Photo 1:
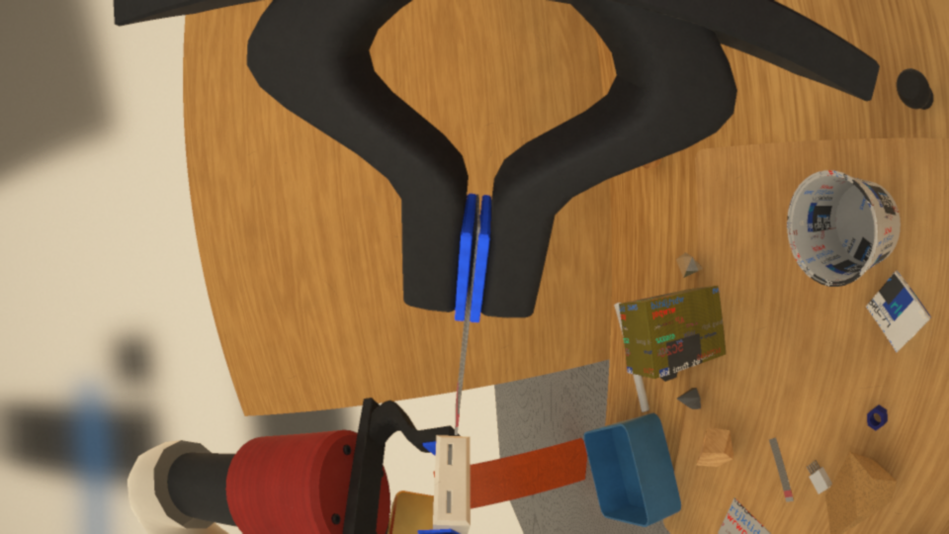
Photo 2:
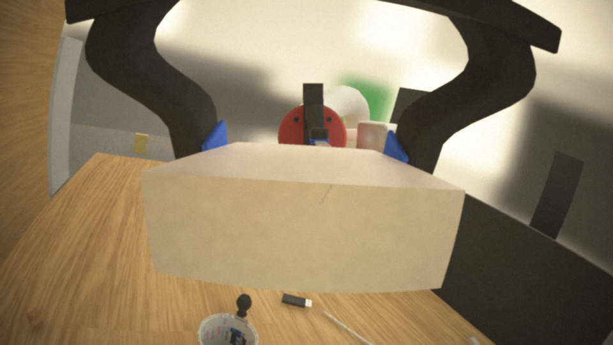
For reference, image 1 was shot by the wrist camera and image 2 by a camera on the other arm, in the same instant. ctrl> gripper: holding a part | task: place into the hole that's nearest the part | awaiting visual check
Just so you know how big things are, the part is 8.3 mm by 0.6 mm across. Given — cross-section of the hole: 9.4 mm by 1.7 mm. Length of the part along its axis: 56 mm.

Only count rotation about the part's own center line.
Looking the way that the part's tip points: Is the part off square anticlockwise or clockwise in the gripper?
anticlockwise
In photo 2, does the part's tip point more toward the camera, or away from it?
toward
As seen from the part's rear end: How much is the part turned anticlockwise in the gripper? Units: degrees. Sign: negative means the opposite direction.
4
